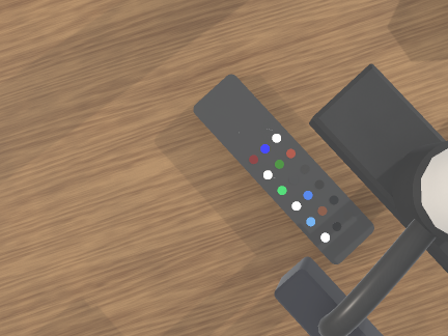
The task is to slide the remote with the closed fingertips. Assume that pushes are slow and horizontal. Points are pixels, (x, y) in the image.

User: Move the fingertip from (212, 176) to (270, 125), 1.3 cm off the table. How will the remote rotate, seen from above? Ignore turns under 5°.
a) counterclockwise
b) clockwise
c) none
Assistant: b
